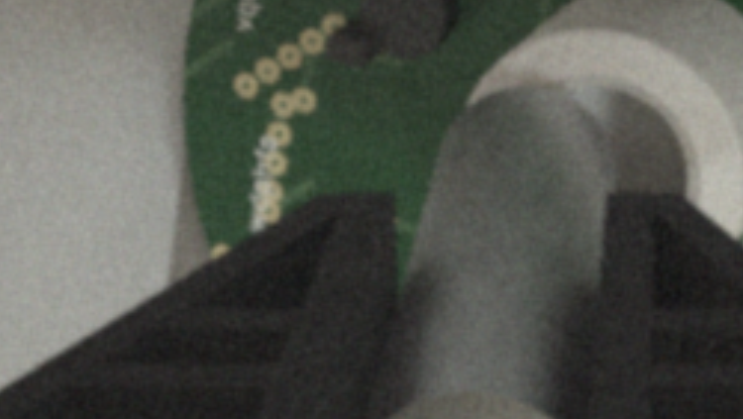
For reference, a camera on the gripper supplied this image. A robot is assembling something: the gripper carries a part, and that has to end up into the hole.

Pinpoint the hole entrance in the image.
[597, 177]
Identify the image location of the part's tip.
[526, 171]
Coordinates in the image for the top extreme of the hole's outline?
[596, 91]
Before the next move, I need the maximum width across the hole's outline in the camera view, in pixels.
178
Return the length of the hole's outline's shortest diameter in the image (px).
163
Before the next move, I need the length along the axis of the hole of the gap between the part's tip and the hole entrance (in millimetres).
3.1
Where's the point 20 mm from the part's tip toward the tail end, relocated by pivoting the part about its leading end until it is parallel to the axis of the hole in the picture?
[433, 263]
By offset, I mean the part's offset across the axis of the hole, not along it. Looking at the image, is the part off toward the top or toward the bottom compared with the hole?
It's off toward the top of the image.
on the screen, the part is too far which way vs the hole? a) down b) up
b
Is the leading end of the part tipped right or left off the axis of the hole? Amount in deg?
14° left
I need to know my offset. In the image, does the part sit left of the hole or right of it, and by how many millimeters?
Left of it, 4.4 mm
